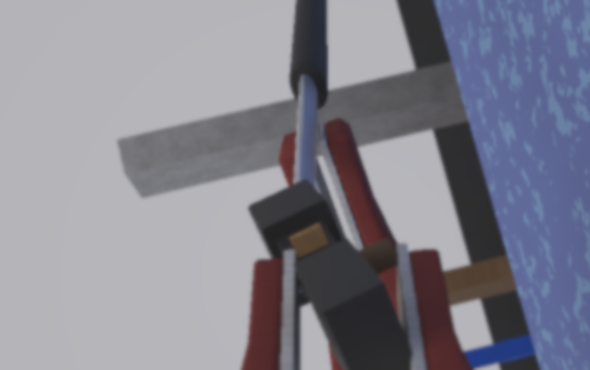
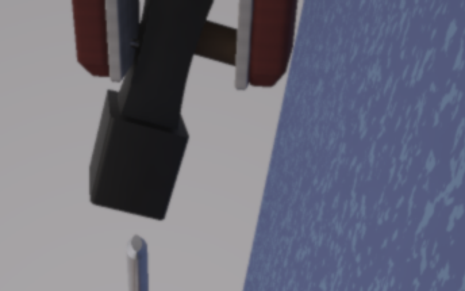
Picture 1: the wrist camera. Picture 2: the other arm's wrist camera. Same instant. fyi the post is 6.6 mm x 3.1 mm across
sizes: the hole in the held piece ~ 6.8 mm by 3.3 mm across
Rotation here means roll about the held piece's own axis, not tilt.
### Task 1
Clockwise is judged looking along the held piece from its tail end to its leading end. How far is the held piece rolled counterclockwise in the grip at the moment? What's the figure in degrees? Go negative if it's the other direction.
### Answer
18
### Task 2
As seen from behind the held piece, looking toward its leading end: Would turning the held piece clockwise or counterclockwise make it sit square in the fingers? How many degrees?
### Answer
clockwise, 18 deg
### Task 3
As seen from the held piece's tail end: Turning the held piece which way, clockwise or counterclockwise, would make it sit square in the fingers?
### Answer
clockwise
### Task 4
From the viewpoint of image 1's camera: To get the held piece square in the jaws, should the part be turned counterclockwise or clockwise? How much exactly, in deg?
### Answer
clockwise, 18 deg
